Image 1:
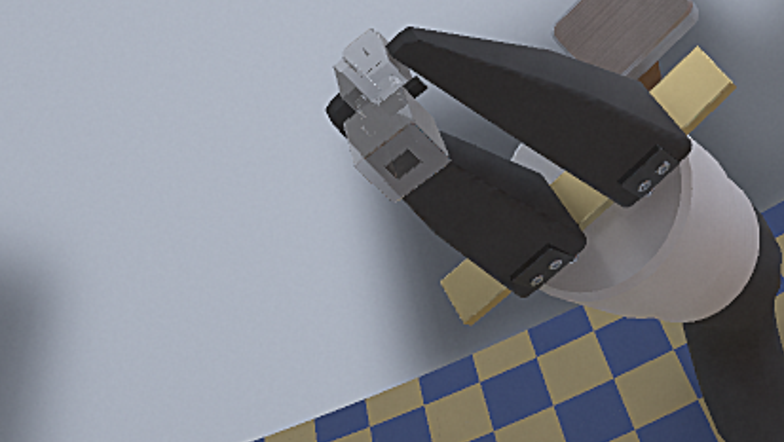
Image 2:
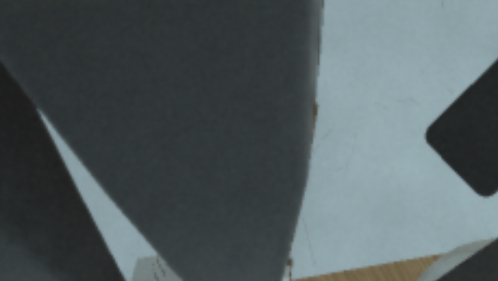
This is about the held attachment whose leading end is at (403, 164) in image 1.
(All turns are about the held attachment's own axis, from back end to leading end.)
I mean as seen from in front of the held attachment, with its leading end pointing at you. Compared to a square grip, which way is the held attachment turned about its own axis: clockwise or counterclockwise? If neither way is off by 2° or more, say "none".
clockwise
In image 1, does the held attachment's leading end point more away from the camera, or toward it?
toward
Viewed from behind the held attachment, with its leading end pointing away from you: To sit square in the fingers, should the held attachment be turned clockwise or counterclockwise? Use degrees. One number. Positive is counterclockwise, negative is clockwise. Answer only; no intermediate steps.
-8
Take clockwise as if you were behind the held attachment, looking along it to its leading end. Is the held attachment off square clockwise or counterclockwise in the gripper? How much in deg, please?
counterclockwise, 8°
